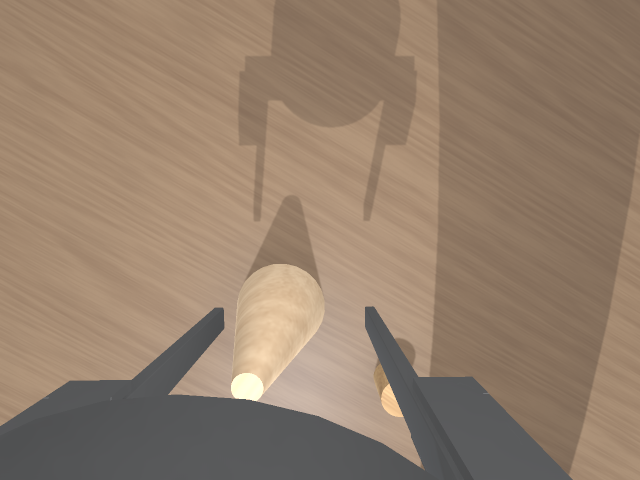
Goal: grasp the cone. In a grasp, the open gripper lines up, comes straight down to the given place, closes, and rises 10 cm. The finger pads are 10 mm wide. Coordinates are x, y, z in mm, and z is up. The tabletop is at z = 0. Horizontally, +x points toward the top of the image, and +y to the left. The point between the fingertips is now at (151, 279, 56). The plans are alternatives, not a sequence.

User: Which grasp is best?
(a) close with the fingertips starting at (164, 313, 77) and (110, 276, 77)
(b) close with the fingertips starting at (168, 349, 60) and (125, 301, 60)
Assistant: (a)

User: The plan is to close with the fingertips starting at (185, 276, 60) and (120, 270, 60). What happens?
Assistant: The fingers miss it, and close on air.

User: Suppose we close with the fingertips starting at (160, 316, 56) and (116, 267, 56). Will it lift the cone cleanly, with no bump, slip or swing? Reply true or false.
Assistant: true

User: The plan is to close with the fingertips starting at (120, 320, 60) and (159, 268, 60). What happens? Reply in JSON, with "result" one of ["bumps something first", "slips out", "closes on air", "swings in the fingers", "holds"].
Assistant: {"result": "holds"}

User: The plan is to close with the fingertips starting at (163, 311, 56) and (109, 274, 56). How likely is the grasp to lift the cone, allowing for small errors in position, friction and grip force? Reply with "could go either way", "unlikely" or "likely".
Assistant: likely

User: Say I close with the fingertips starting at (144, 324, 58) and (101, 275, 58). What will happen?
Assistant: It slips out as the fingers close.
